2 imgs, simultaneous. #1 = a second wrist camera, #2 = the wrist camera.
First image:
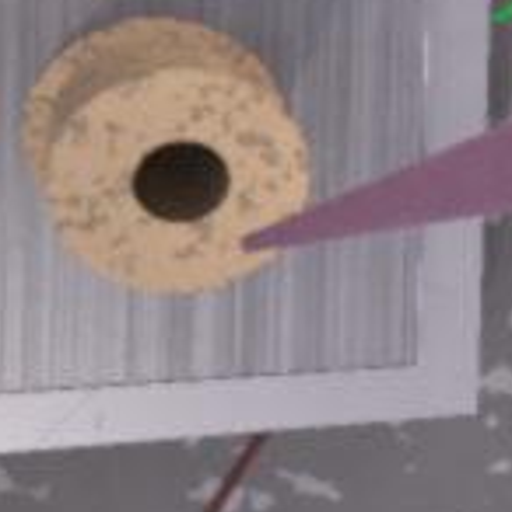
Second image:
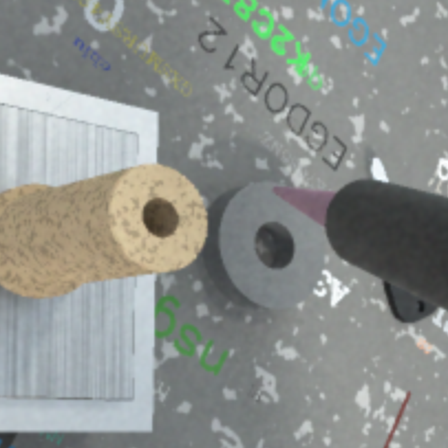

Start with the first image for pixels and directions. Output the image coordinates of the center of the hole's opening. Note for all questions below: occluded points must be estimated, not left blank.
(182, 181)
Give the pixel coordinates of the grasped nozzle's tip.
(249, 243)
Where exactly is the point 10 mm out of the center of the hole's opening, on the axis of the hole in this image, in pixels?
(188, 195)
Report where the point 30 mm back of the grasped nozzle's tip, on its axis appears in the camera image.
(478, 177)
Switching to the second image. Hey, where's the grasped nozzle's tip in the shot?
(277, 190)
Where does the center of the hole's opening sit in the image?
(160, 217)
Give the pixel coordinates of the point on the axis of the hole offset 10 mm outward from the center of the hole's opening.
(190, 211)
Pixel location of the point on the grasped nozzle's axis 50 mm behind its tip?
(378, 227)
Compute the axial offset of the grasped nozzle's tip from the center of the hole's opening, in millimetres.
39 mm
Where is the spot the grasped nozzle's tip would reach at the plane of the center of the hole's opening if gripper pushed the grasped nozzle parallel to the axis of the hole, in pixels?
(149, 216)
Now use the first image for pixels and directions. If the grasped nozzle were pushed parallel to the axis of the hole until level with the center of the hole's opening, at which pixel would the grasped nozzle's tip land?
(212, 180)
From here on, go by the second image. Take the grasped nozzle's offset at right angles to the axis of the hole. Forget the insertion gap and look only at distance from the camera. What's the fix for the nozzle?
Move it away from the camera.
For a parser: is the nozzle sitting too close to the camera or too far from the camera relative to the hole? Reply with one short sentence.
It is too close to the camera.
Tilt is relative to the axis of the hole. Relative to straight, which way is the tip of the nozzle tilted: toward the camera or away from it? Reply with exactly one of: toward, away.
away
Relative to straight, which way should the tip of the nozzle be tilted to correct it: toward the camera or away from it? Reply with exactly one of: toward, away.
toward
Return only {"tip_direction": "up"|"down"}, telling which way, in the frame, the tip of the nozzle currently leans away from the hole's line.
{"tip_direction": "up"}
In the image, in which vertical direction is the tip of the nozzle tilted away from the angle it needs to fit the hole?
Up
